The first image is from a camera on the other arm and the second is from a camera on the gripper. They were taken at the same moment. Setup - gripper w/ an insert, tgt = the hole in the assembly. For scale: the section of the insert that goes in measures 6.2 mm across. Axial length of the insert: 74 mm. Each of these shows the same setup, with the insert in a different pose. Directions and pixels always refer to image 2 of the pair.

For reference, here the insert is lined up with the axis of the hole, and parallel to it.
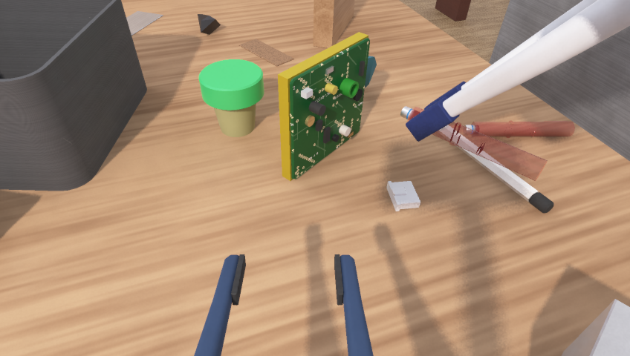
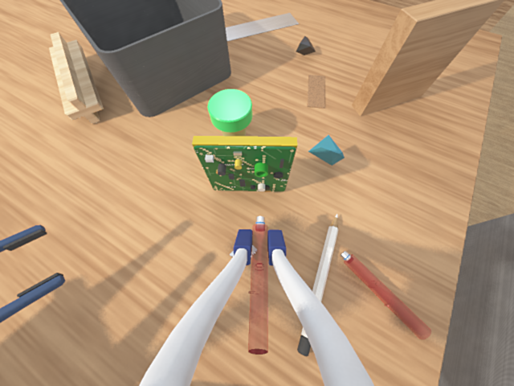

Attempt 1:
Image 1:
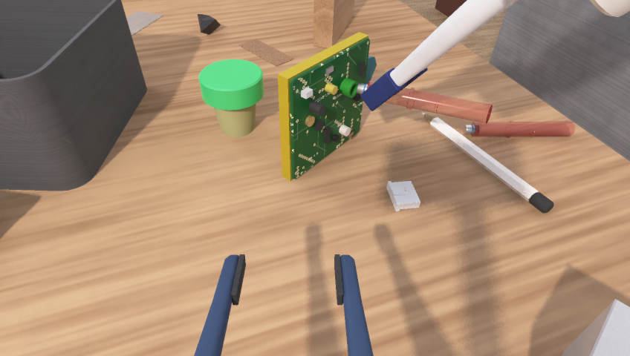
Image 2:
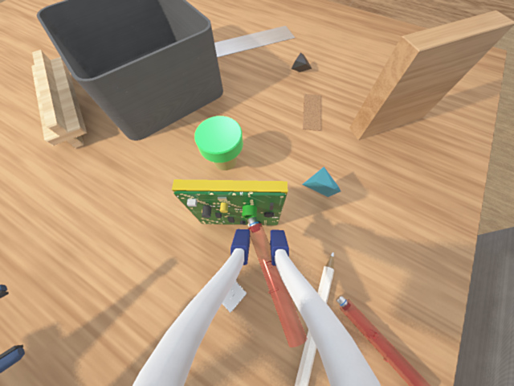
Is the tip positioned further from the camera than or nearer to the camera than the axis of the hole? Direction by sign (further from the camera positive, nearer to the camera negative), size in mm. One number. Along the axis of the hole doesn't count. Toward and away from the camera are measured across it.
-1.3

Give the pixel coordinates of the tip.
(251,218)
